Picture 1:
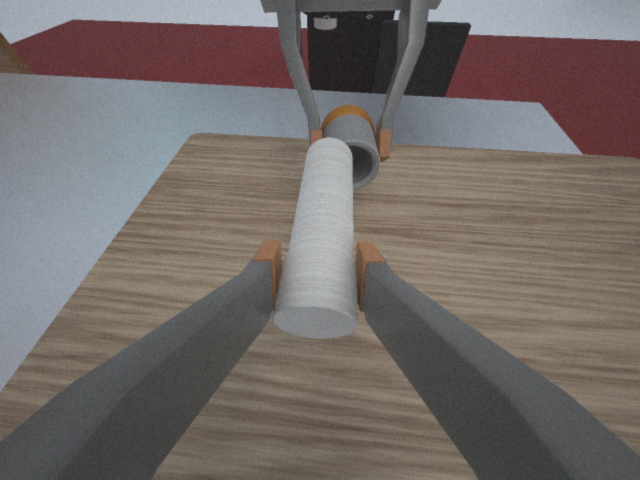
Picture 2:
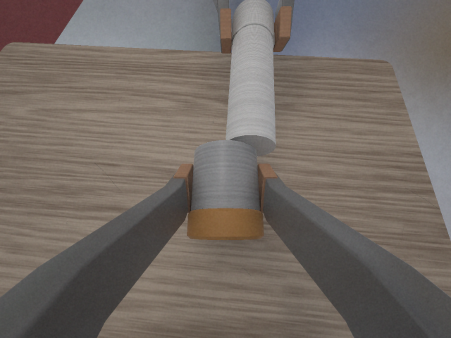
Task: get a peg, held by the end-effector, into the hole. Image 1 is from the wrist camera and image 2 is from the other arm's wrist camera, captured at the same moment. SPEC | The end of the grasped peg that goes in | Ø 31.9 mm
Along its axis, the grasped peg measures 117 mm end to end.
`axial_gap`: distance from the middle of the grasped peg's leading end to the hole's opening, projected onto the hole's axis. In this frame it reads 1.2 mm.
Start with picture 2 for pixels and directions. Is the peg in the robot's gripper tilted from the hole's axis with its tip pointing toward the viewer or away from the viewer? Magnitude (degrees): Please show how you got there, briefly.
Tip at (250, 147)
50 mm back along its center line: (251, 85)
If it were straight, that would be at (247, 84)
The difference has a component of 0.3 px away from the viewer
At about 1.04 px/mm, that's 0.3 / 1.04 = 0.3 mm
Its back end leans asin(0.3 / 50) = 0° that way
Final answer: 0°

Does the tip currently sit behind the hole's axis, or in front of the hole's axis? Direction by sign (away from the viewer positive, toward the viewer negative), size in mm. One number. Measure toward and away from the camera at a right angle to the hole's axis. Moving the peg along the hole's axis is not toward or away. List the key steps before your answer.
Picture 2: tip at (250, 147), hole at (225, 154)
Picture 1: tip at (329, 159), hole at (350, 168)
Let g be the gap along the axis, d the offset away from picture 2's camera, and s the offset to the right in picture 2
s ≈ 16.3 mm
In picture 2 it looks 4.3 mm out along the axis: 0.92 g - 0.39 d + 0.03 s = 4.3
In picture 1 it looks -8.1 mm out along the axis: 0.57 g + 0.79 d - 0.2 s = -8.1
Solving: g = 1.2 mm, d = -7.0 mm
Final answer: -7.0

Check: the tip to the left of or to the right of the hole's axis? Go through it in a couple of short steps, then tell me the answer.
Tip at (250, 147), hole at (225, 154)
Gap along the axis ≈ 1.2 mm
Pushed straight in, it lands at (250, 149)
Its miss has a component of 24.7 px to the right
Scale that way ≈ 1.52 px/mm
Offset = 24.7 / 1.52 = 16.2 mm
Final answer: right

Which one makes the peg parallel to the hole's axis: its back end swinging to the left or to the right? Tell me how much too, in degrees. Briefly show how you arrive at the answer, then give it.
Tip at (250, 147)
50 mm back along its center line: (251, 85)
If it were straight, that would be at (247, 84)
The difference has a component of 4.4 px to the right
At about 1.38 px/mm, that's 4.4 / 1.38 = 3.2 mm
Its back end leans asin(3.2 / 50) = 4° that way, so its tip points to the left
Final answer: left, 4°

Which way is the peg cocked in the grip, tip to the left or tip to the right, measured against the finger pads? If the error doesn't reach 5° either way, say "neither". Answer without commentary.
neither
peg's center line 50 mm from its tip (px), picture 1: (324, 208)
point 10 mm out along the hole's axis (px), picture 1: (351, 176)
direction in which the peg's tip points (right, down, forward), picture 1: [0.07, -0.77, 0.63]
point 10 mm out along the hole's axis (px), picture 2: (225, 140)
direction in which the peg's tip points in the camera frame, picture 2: [-0.06, 0.95, -0.31]
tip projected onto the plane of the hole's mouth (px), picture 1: (329, 158)
